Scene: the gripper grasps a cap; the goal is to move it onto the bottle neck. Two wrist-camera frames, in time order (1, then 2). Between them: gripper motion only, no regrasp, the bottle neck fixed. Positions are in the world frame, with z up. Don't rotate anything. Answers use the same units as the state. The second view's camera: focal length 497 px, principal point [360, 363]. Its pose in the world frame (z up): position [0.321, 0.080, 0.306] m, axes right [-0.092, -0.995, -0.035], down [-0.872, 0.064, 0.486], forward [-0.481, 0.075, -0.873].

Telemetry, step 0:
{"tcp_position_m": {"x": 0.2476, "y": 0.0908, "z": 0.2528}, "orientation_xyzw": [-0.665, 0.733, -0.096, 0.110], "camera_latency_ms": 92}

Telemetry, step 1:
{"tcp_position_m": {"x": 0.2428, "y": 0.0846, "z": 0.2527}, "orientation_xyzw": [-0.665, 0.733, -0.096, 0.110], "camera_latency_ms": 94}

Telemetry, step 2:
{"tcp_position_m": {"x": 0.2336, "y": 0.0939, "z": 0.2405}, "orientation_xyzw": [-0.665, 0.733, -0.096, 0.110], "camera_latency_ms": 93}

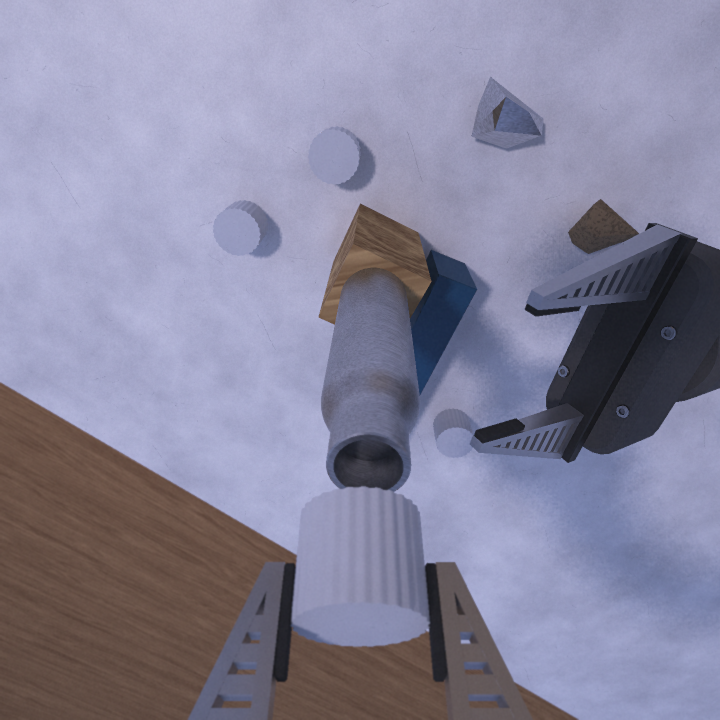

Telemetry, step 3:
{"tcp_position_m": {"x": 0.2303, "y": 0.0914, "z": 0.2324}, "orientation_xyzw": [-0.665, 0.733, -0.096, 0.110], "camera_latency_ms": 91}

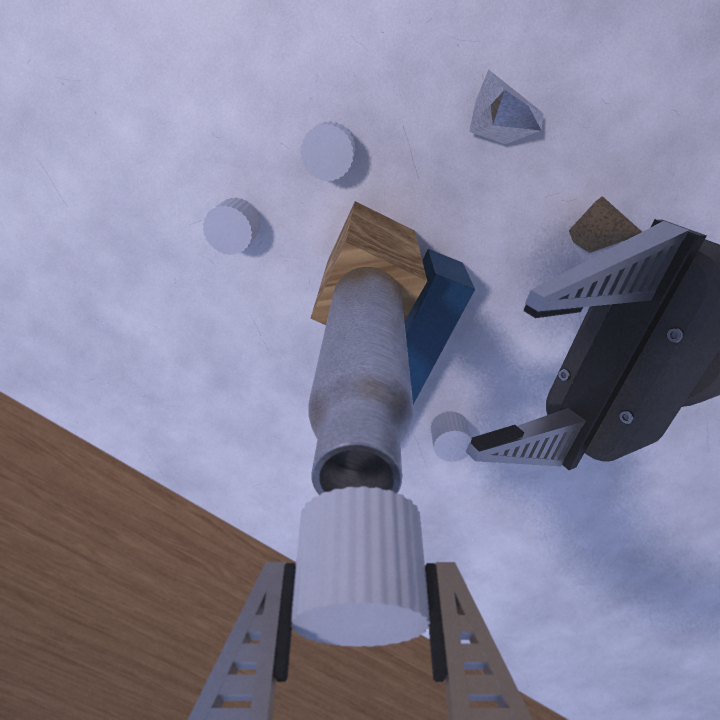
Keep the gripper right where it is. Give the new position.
{"x": 0.2303, "y": 0.0914, "z": 0.2324}

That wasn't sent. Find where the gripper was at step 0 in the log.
{"x": 0.2476, "y": 0.0908, "z": 0.2528}

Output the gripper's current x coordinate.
0.2303

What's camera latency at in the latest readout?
91 ms
